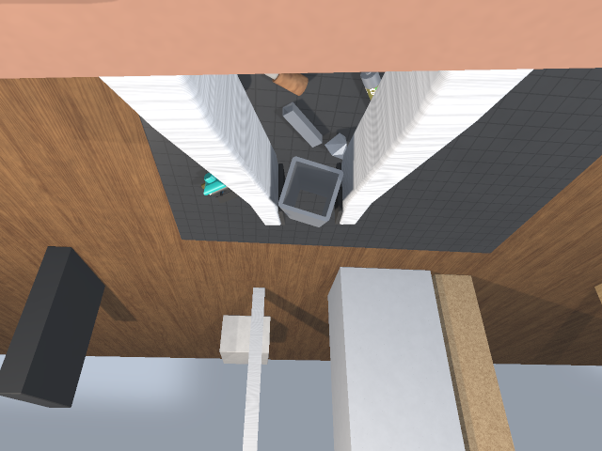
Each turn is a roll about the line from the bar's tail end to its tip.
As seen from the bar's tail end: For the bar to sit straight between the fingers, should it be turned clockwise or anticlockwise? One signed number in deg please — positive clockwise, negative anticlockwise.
-18

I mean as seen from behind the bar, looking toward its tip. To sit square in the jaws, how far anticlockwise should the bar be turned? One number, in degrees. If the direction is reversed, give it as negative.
+18
